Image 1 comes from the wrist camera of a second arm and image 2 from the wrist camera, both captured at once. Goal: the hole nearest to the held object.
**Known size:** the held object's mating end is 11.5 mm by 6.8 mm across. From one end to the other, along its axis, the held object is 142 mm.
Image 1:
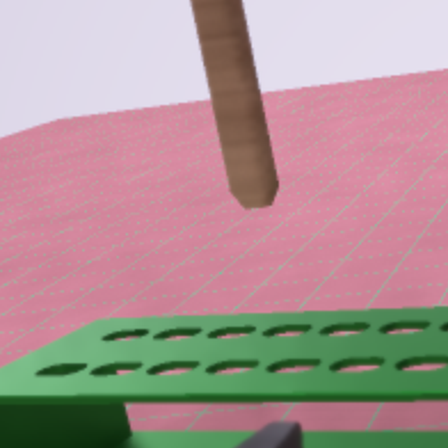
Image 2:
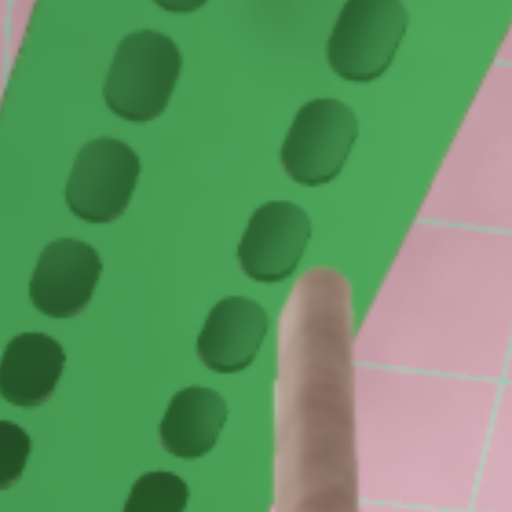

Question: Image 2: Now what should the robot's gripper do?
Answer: It's lined up and straight, so guide it straight in.
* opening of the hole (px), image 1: (293, 365)
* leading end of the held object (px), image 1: (258, 206)
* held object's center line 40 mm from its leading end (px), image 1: (221, 27)
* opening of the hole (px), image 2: (318, 142)
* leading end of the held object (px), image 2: (314, 291)
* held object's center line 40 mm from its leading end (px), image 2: (315, 493)
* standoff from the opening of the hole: 38 mm
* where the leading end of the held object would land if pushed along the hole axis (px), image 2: (313, 146)
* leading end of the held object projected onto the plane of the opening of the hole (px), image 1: (291, 364)
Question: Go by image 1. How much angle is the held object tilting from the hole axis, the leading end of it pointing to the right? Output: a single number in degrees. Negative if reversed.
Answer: -0.2
